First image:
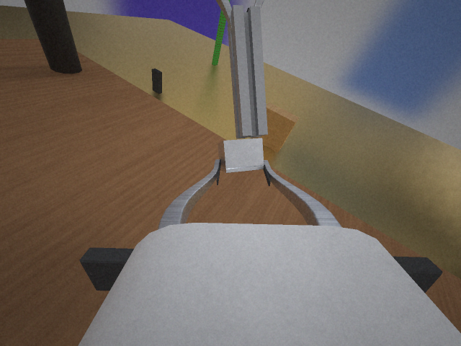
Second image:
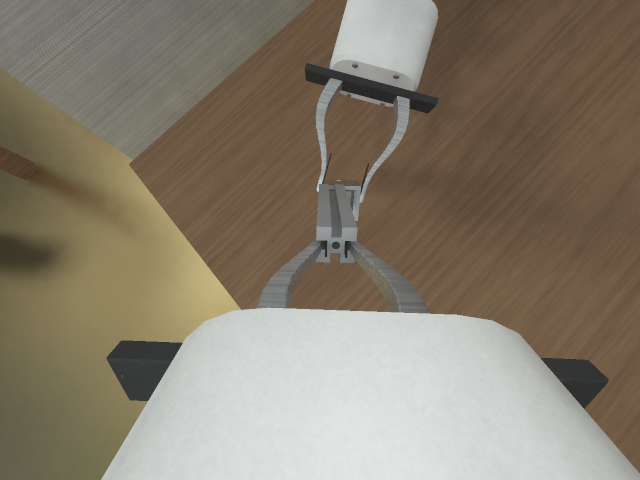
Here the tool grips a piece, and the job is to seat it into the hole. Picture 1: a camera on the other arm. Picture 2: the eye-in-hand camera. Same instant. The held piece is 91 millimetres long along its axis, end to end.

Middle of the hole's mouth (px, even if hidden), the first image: (238, 141)
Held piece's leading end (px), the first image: (251, 136)
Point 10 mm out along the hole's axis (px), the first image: (237, 128)
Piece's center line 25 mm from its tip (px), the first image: (248, 105)
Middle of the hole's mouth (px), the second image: (341, 203)
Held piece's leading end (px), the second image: (330, 196)
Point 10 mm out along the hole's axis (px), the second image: (342, 207)
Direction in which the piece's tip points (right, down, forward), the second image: [0.04, -0.43, 0.90]
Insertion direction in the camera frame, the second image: [0.04, -0.42, 0.90]
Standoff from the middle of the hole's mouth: 2 mm
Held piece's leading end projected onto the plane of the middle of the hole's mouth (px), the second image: (330, 195)
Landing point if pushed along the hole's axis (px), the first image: (251, 139)
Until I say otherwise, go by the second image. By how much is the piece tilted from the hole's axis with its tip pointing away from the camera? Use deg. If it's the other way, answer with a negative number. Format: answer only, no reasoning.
0
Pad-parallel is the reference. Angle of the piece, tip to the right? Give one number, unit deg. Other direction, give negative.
0
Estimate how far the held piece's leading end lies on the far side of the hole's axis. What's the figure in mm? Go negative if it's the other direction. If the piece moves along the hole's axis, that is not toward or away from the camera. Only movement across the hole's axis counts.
-9
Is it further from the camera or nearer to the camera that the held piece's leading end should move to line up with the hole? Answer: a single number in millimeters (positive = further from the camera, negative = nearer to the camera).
9
